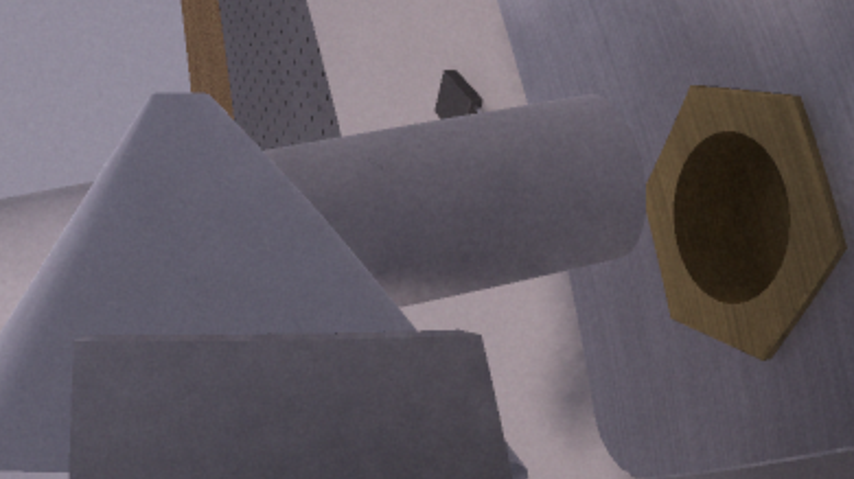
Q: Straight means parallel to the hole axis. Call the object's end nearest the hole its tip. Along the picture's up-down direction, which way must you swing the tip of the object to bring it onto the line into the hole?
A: Downward
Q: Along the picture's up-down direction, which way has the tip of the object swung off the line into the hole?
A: Upward
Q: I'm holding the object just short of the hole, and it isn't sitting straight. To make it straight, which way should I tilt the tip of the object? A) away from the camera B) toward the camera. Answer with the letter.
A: A
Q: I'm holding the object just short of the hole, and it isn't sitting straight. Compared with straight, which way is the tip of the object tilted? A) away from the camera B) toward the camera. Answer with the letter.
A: B
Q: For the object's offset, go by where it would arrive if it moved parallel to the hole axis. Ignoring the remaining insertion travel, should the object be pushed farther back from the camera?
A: No.
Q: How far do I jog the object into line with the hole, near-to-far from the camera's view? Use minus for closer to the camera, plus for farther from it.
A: -5.5 mm
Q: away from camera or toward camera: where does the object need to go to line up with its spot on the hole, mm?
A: toward camera, 5.5 mm
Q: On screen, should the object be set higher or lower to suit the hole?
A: lower
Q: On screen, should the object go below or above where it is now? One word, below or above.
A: below
